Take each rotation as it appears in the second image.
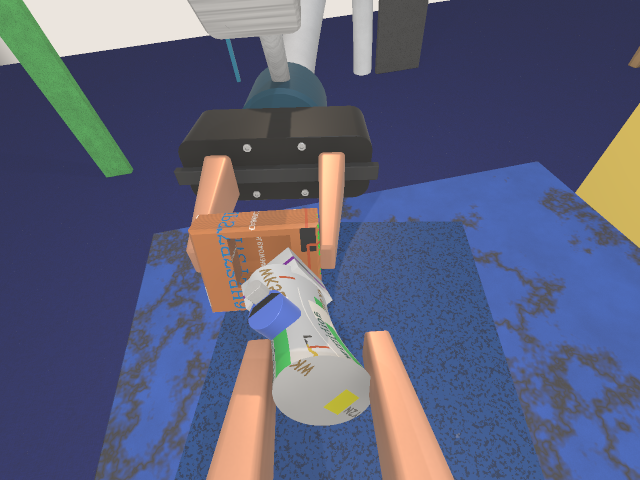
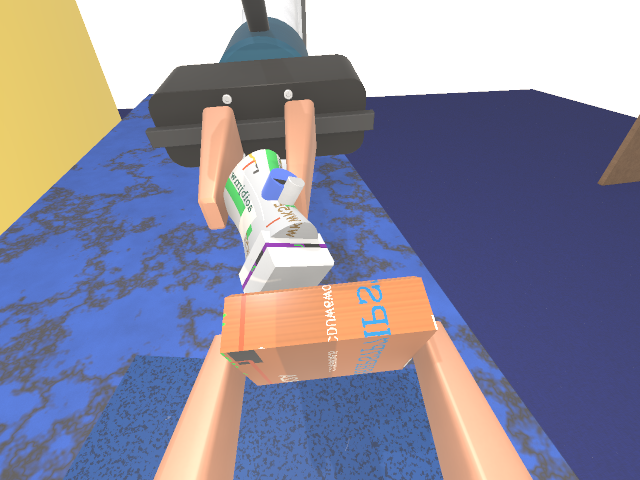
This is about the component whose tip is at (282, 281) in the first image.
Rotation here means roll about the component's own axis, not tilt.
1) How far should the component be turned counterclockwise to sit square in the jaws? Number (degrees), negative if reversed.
32
